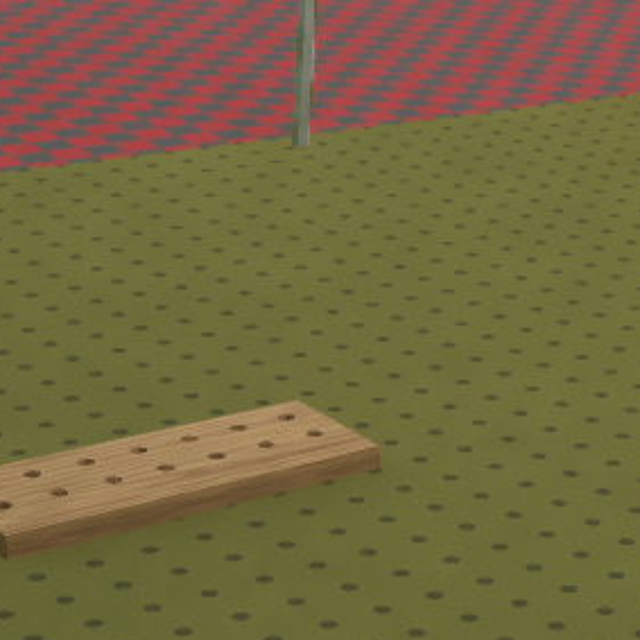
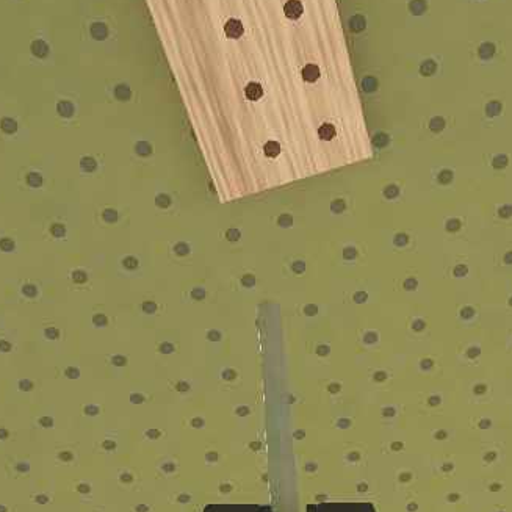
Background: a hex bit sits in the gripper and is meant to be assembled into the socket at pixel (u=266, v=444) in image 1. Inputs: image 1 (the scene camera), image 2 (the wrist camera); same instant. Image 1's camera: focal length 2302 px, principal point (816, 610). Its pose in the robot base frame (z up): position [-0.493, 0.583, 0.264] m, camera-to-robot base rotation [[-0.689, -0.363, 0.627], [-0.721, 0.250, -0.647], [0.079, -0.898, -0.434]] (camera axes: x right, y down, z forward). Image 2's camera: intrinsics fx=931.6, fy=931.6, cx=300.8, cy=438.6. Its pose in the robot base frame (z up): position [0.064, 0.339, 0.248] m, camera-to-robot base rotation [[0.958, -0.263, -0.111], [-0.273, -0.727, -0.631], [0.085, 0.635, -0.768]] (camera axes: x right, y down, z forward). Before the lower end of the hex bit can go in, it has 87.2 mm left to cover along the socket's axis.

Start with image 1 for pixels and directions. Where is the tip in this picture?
(300, 146)
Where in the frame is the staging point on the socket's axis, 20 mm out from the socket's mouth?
(264, 379)
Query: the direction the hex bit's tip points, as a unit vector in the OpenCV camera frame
[-0.15, 0.90, 0.41]
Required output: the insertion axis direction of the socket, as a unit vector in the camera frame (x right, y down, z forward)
[-0.08, 0.90, 0.43]
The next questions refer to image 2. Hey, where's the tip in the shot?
(268, 307)
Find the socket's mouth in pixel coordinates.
(253, 91)
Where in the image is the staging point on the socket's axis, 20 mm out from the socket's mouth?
(257, 120)
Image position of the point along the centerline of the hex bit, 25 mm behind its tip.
(275, 392)
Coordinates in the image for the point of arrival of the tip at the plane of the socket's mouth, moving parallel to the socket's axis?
(249, 134)
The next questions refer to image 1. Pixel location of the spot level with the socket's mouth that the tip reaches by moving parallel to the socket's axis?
(305, 442)
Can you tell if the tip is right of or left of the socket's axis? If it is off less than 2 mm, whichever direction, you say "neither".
Right
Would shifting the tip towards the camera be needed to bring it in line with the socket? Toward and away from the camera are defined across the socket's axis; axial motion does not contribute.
Yes
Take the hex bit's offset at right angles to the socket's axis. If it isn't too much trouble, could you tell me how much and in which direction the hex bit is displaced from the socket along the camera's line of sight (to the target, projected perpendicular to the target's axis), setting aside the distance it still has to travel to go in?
2 mm away from the camera
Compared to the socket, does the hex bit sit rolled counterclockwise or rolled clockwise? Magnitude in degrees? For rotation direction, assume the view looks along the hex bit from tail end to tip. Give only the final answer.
16° clockwise
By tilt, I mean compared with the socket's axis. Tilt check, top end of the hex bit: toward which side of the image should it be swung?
Left
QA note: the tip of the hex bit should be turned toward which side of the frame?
Right
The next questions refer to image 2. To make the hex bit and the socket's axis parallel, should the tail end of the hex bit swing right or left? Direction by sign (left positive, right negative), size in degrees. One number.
-1
